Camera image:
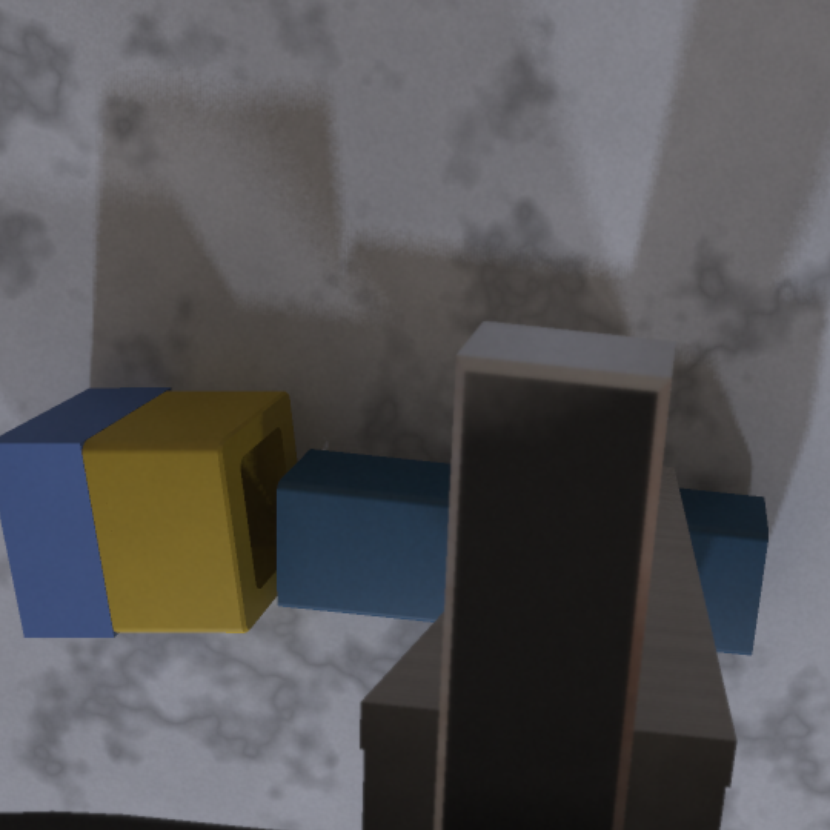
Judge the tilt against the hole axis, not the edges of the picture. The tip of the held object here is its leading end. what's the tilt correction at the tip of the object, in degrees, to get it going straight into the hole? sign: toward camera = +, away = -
-4°
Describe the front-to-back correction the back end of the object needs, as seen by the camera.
Leaning toward the camera
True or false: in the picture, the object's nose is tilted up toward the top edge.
True
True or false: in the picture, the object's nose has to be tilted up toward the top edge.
False
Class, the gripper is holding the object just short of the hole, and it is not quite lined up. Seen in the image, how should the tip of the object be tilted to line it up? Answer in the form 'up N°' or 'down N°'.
down 6°
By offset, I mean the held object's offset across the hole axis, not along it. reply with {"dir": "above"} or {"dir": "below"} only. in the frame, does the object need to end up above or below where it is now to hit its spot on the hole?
{"dir": "above"}
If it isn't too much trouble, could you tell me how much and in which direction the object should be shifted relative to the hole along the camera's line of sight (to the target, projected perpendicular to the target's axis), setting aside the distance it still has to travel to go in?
2.8 mm toward the camera
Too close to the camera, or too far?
Too far.
